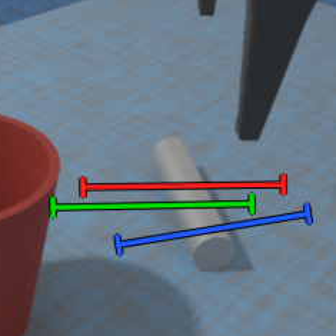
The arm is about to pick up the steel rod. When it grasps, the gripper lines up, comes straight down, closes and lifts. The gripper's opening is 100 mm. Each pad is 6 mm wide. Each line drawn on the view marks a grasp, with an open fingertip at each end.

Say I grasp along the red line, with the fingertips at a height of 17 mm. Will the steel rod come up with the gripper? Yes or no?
No
